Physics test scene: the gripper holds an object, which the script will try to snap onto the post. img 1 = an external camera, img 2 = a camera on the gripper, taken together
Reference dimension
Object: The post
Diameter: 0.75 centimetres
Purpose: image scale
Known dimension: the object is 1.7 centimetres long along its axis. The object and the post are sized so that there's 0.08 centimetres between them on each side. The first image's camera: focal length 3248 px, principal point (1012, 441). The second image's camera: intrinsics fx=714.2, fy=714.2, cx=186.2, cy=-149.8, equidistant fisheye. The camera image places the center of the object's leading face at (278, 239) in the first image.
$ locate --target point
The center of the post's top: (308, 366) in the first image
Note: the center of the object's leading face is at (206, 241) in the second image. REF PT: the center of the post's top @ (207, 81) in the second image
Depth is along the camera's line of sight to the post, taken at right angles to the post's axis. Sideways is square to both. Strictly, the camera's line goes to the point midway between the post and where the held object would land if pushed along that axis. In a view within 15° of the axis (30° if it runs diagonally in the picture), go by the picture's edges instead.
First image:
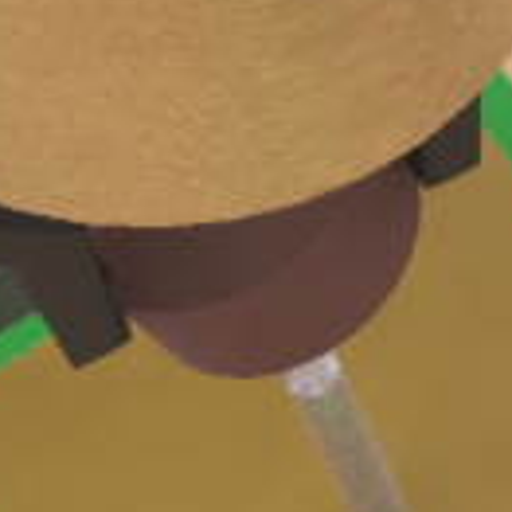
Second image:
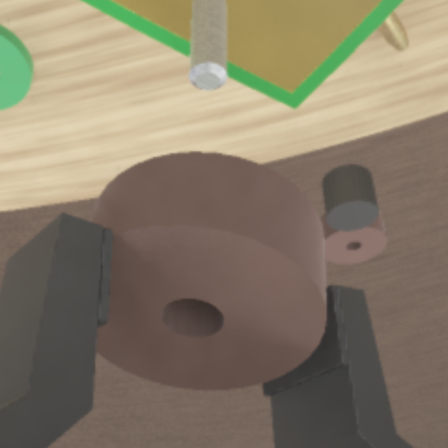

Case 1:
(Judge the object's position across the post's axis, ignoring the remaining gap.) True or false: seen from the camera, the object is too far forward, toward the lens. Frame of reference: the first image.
True

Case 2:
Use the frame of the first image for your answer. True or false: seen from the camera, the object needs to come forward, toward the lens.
False

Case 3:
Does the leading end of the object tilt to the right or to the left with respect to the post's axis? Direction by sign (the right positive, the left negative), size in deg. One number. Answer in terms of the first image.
12

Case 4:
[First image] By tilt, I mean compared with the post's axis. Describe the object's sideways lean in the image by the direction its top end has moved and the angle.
Left, 12°
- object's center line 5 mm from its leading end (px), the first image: (258, 219)
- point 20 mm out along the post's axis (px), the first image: (271, 290)
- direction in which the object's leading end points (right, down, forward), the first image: [0.27, 0.43, 0.86]
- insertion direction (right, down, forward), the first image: [0.04, 0.46, 0.89]
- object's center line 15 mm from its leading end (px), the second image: (194, 307)
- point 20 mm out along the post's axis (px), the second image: (206, 158)
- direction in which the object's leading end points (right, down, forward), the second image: [0.13, -0.20, 0.97]
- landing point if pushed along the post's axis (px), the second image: (209, 98)
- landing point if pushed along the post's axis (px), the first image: (341, 375)

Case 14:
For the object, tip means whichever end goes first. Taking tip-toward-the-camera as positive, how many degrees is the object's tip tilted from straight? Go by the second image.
-12 degrees
